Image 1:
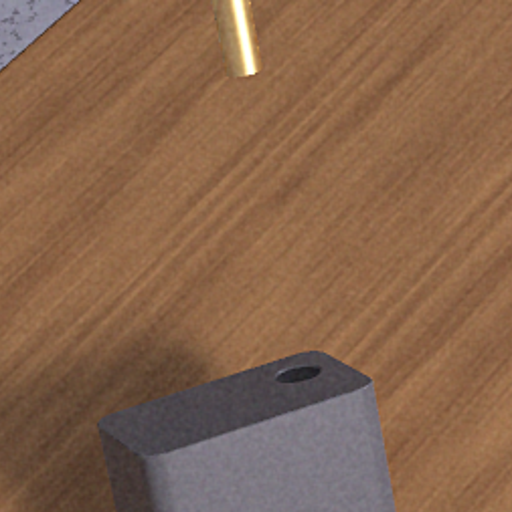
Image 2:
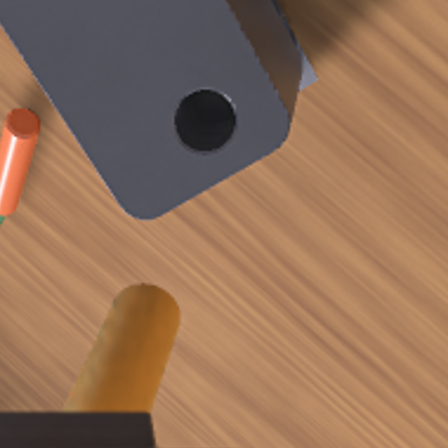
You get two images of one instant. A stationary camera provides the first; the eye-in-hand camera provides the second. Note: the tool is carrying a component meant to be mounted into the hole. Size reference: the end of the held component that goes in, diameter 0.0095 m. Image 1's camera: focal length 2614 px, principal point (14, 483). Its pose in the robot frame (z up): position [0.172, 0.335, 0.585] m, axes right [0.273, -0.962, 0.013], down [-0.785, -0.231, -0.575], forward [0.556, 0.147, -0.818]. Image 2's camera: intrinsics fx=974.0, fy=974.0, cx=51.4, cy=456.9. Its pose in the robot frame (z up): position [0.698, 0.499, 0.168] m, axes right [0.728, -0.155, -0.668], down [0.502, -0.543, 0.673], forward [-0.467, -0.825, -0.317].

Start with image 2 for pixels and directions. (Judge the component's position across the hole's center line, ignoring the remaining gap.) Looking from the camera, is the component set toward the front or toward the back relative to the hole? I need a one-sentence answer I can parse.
It is set toward the front.
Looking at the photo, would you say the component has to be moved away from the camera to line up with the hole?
Yes
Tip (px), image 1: (244, 71)
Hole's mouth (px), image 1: (297, 373)
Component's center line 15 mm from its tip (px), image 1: (233, 14)
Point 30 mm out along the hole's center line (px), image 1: (277, 266)
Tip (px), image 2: (145, 316)
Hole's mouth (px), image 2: (204, 122)
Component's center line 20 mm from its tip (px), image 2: (113, 396)
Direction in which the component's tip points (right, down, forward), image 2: [0.26, -0.58, 0.77]
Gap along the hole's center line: 81.3 mm
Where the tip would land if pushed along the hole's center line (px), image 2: (222, 122)
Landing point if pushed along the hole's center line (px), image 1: (299, 368)
